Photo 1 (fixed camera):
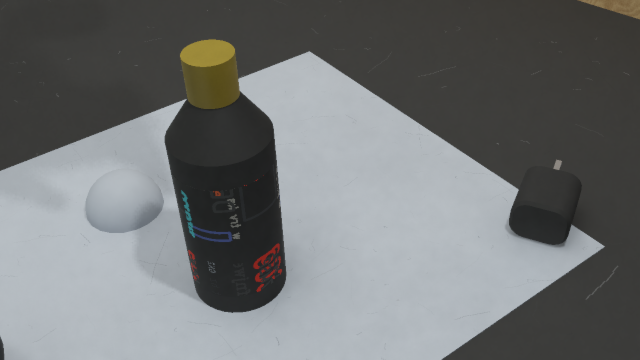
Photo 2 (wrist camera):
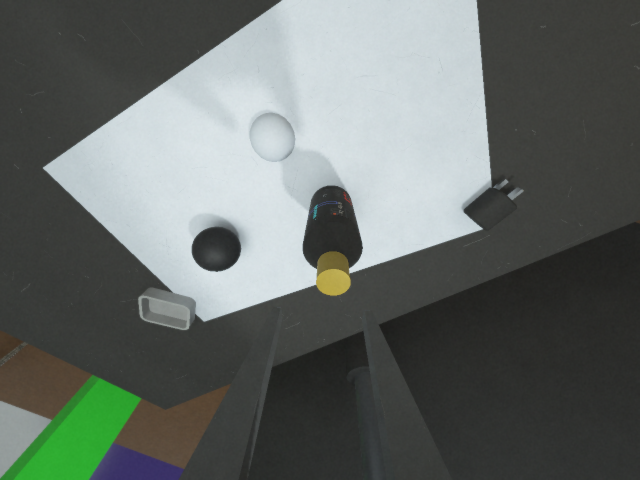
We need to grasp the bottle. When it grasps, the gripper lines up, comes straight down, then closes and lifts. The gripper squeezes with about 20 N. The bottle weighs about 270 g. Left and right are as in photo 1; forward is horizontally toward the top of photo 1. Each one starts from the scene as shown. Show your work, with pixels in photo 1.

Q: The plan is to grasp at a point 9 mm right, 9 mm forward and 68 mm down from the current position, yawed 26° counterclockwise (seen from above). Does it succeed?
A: Open fingertips: (174, 91) and (253, 62)
Their height above the table: 142 mm
Way in: clear.
The fingers overlap it by 26 mm from their tips.
They only catch its edge, so the first finger pushes it aside.
Answer: No.

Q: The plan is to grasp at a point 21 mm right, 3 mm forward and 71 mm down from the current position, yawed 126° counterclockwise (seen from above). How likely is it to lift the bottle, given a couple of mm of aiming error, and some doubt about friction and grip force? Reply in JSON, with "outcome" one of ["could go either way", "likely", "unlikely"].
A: Open fingertips: (208, 71) and (268, 103)
Their height above the table: 138 mm
Way in: clear.
The fingers overlap it by 29 mm from their tips.
They meet a corner or a slope.
That's too steep for friction to hold.
Answer: {"outcome": "unlikely"}

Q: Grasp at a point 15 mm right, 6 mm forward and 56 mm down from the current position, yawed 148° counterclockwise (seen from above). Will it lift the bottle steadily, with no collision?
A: Open fingertips: (182, 53) and (264, 68)
Their height above the table: 154 mm
Way in: clear.
The fingers overlap it by 14 mm from their tips.
They meet a corner or a slope.
That's too steep for friction to hold.
Answer: No

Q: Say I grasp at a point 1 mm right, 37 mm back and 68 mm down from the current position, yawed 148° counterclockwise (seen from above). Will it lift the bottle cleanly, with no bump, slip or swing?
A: Open fingertips: (147, 115) and (233, 134)
Their height above the table: 141 mm
Way in: clear.
Between the pads: nothing. They close 8 mm to the side of it.
Answer: No.

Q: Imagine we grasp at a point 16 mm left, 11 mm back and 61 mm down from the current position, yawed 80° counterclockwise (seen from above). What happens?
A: Open fingertips: (170, 62) and (154, 112)
Their height above the table: 149 mm
Way in: clear.
Between the pads: nothing. They close 7 mm to the side of it.
Answer: The fingers miss it, and close on air.
